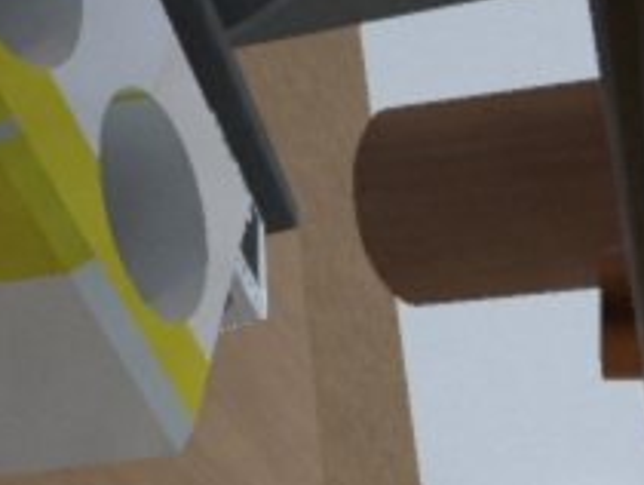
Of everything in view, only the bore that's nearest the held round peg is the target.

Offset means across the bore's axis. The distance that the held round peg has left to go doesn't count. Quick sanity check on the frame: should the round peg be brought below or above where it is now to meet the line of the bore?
Above
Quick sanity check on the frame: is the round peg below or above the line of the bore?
Below
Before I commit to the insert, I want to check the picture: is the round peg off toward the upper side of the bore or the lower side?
It's off toward the lower side in the picture.
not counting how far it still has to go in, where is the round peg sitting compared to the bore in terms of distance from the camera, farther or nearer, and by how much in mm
farther, 7 mm
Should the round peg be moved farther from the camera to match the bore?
No
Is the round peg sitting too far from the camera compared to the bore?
Yes
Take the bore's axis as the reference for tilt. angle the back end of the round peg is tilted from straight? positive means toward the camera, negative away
+13°
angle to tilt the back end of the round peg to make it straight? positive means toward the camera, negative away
-13°
